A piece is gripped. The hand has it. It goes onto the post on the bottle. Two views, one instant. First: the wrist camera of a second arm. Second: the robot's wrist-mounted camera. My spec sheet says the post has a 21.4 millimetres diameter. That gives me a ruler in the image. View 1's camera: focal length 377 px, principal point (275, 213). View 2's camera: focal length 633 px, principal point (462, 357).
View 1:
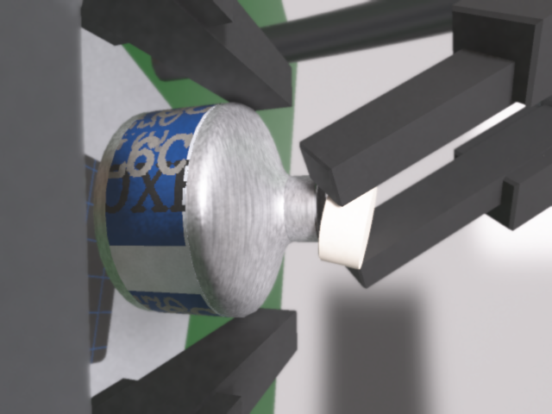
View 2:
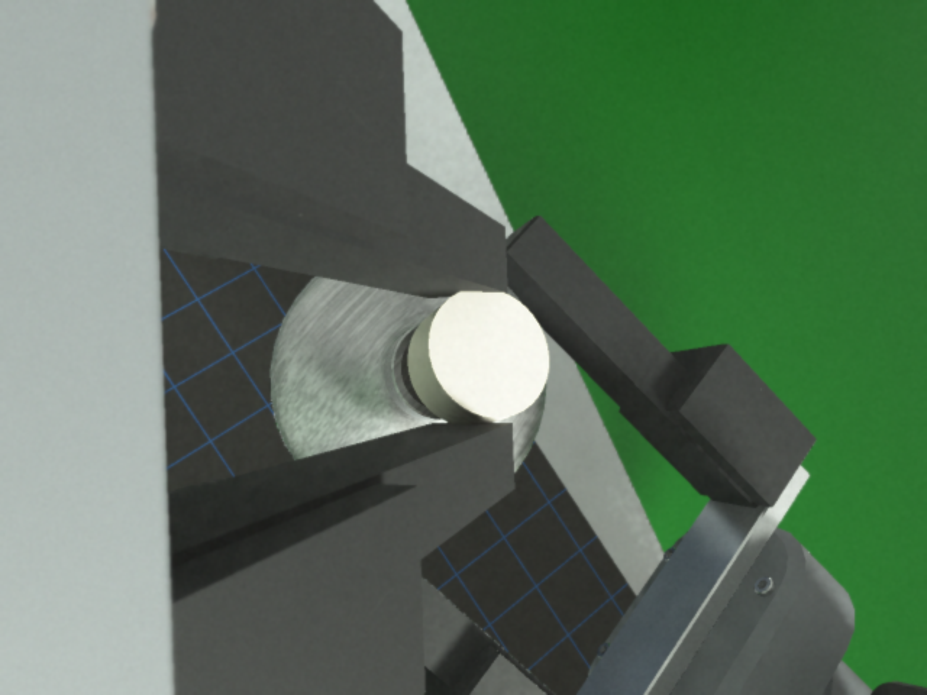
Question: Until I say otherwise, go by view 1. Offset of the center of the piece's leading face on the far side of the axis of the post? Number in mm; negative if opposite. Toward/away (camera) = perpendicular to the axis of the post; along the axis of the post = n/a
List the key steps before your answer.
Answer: View 1: leading end at (329, 218), post at (321, 208)
View 2: leading end at (465, 365), post at (441, 368)
Let g be the gap along the axis, d the offset away from view 1's camera, and s the offset downward in view 1
s ≈ 3.3 mm
In view 1 it looks 2.2 mm out along the axis: 0.98 g + 0.18 d = 2.2
In view 2 it looks 1.3 mm across the axis (down is positive): -0.9 d - 0.43 s = 1.3
Solving: g = 2.8 mm, d = -3.0 mm
Answer: -3.0

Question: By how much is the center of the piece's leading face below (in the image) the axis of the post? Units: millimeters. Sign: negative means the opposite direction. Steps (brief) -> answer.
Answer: Leading end at (329, 218), post at (321, 208)
Gap along the axis ≈ 2.8 mm
Pushed straight on, it lands at (320, 218)
Its miss has a component of 10.5 px down in the image
Scale that way ≈ 3.21 px/mm
Offset = 10.5 / 3.21 = 3.3 mm
Answer: 3.3

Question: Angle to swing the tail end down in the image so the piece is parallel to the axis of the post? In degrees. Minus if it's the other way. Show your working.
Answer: Leading end at (329, 218)
10 mm back along its center line: (362, 225)
If it were straight, that would be at (362, 218)
The difference has a component of 7.0 px down in the image
At about 3.36 px/mm, that's 7.0 / 3.36 = 2.1 mm
Its tail end leans asin(2.1 / 10) = 12° that way, so its leading end points up in the image
Answer: -12
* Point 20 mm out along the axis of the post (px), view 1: (388, 206)
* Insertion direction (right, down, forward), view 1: [-0.96, 0.02, 0.30]
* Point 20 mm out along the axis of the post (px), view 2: (469, 357)
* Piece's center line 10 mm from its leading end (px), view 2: (487, 353)
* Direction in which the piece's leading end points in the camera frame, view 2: [-0.41, 0.25, 0.88]
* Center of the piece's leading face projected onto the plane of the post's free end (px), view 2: (461, 367)

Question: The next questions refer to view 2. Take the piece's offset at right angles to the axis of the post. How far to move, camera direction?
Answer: 4.3 mm toward the camera.

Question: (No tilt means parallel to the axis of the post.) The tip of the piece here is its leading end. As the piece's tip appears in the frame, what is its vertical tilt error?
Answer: Tip tilted down

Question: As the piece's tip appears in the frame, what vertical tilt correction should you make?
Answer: Tip tilted up
